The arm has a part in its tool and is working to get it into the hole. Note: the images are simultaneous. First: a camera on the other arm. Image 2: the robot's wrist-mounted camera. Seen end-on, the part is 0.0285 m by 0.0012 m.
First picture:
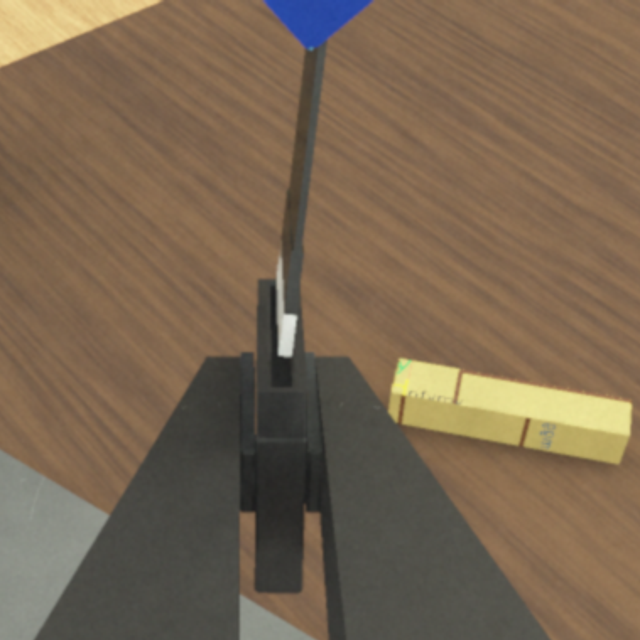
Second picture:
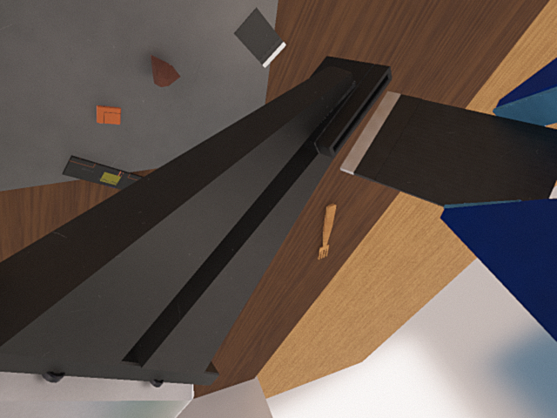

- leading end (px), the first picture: (283,311)
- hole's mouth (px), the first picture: (280,329)
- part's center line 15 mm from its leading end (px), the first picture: (300,167)
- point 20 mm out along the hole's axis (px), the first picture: (283,148)
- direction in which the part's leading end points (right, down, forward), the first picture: [-0.10, 0.93, 0.36]
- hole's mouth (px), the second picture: (362,111)
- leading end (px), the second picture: (364,129)
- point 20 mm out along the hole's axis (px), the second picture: (428,129)
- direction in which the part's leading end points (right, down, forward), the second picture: [-0.79, -0.38, 0.48]
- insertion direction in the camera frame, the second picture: [-0.71, -0.40, 0.58]
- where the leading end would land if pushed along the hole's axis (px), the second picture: (352,125)
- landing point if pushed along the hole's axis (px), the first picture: (282,347)

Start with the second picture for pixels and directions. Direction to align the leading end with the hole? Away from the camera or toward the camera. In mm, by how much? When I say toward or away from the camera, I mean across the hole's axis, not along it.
away, 2.8 mm

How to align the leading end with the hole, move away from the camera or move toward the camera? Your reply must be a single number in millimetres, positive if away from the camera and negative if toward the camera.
+2.8

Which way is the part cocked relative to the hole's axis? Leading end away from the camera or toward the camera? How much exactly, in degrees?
toward, 7°

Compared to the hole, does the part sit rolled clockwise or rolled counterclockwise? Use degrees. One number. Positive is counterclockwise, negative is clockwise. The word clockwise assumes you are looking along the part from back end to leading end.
0

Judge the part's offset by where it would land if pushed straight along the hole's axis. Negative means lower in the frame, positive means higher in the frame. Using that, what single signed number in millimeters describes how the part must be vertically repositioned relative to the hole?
+4.4 mm

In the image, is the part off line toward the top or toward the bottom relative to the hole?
Toward the bottom
